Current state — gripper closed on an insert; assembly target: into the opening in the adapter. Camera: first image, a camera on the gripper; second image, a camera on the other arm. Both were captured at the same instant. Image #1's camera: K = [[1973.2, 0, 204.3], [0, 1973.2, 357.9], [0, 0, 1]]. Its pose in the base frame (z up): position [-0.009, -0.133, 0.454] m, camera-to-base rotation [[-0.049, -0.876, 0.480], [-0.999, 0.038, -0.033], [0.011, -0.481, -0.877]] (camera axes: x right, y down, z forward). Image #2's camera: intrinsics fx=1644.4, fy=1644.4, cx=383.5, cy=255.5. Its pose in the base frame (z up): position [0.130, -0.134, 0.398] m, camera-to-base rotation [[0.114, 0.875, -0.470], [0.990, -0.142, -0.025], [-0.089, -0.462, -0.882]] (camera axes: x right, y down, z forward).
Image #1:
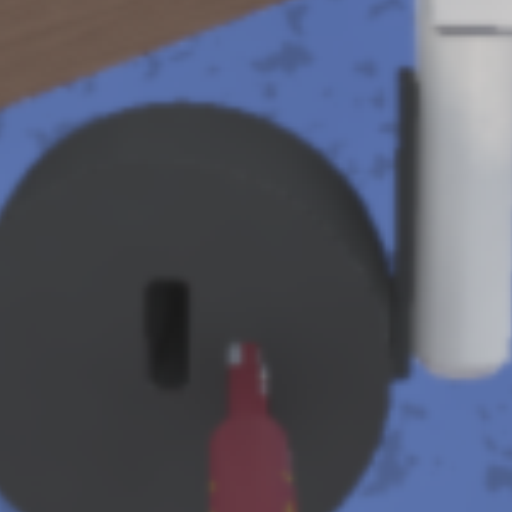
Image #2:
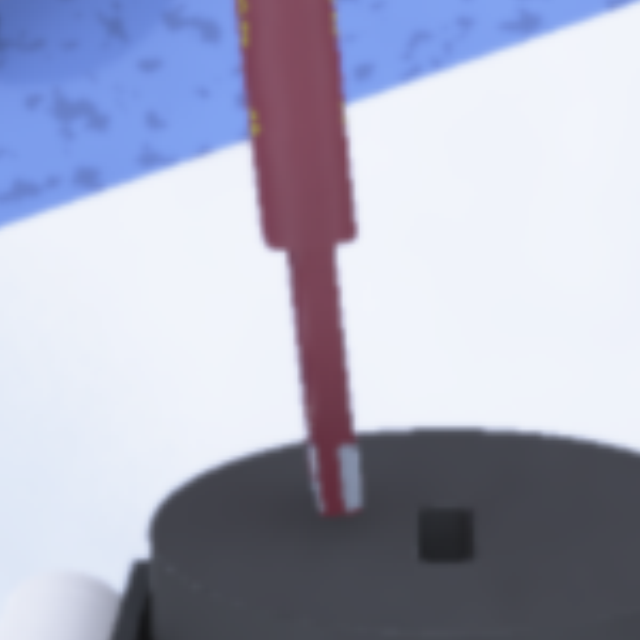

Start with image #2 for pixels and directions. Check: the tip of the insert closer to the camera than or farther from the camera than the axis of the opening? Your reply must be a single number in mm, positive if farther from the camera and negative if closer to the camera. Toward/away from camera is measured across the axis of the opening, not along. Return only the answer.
6

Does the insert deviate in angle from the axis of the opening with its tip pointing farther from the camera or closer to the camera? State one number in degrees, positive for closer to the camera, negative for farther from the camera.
0

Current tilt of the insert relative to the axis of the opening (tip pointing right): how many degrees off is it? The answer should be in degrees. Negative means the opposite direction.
5

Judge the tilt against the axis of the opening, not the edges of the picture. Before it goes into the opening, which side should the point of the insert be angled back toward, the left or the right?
It should be angled back toward the left.

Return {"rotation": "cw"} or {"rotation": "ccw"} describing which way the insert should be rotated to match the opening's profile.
{"rotation": "cw"}

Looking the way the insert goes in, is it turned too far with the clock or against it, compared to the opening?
Against it

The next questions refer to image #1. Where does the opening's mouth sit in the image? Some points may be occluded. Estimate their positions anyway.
(167, 335)

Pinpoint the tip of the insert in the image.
(250, 391)

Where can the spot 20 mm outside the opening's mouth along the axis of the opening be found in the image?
(146, 415)

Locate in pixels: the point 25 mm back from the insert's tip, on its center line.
(254, 500)

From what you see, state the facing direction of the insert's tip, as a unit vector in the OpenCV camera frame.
[0.00, -0.38, 0.93]

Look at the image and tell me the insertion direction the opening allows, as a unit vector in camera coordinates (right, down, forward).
[0.08, -0.39, 0.92]

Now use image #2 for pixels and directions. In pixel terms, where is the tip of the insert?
(335, 492)

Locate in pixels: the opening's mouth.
(445, 532)

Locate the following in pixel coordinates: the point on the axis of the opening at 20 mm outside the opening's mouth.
(442, 273)

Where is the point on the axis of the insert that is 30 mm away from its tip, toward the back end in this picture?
(295, 116)

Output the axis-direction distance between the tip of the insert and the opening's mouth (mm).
1 mm

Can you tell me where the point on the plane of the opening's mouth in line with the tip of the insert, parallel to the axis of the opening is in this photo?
(335, 509)

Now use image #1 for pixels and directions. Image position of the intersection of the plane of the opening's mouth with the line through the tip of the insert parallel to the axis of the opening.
(251, 386)
